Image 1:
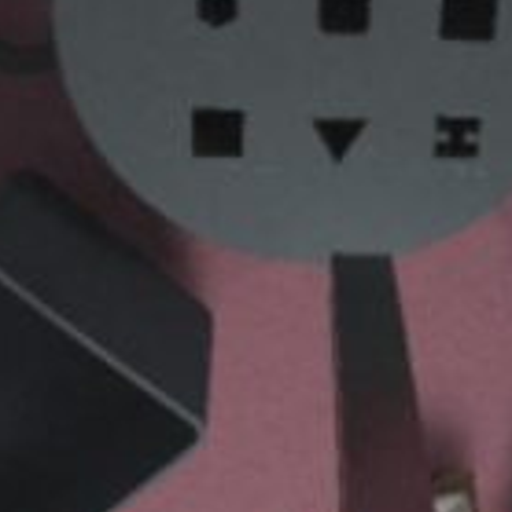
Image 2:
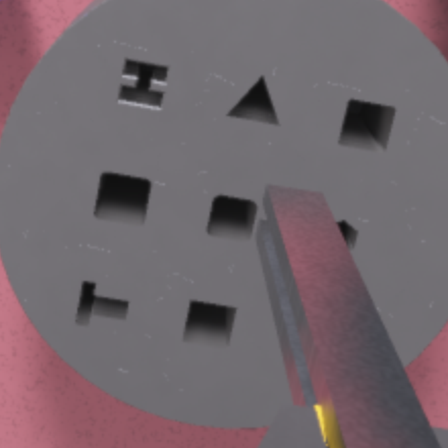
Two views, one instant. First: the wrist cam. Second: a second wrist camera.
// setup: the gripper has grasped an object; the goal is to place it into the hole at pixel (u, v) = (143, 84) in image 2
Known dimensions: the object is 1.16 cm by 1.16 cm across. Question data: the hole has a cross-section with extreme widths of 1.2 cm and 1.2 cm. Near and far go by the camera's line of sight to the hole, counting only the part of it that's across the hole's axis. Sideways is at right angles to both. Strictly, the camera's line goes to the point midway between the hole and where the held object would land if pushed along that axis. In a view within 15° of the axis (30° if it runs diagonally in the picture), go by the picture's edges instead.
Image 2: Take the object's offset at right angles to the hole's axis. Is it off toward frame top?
No
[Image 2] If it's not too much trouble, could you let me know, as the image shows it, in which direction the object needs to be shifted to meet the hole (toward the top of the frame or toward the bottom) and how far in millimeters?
Toward the top of the frame, 9 mm
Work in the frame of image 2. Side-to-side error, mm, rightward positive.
34 mm
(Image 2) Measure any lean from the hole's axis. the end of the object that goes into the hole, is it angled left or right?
left
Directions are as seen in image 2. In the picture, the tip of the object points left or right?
left
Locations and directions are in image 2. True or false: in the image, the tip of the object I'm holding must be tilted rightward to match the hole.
True
